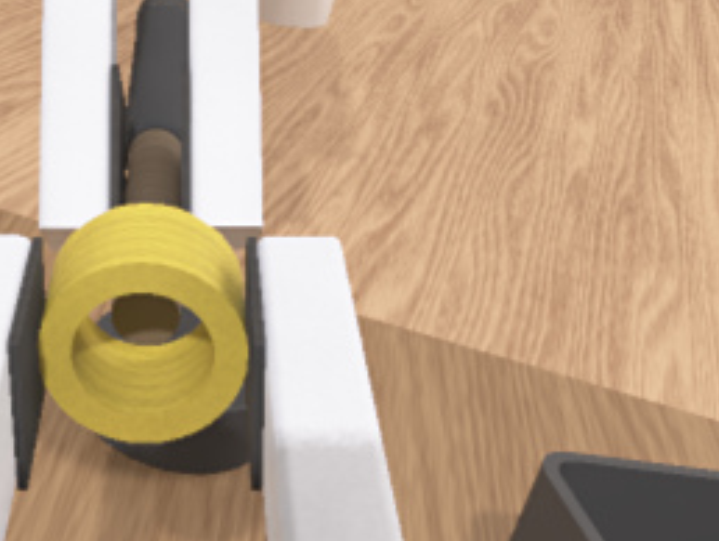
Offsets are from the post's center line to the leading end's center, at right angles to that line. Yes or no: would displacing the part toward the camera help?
No

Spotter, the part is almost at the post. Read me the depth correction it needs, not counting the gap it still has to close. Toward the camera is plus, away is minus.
-3.5 mm
